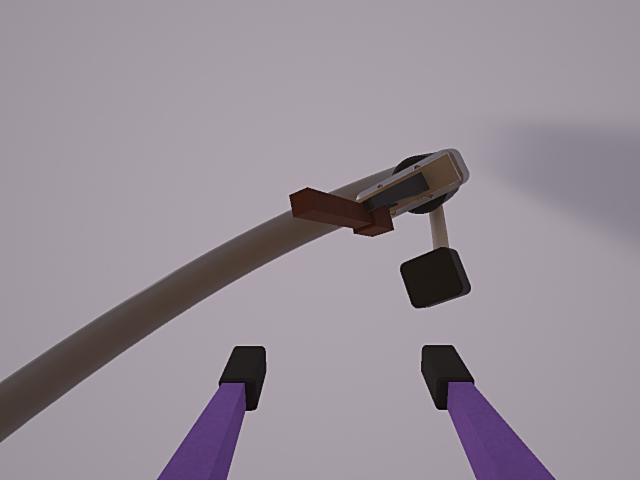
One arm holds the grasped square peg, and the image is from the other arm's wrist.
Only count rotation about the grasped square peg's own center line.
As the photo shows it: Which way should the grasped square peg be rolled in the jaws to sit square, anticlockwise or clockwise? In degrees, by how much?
6° anticlockwise
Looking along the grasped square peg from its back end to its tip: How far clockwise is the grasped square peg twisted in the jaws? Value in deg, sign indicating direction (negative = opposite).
-6
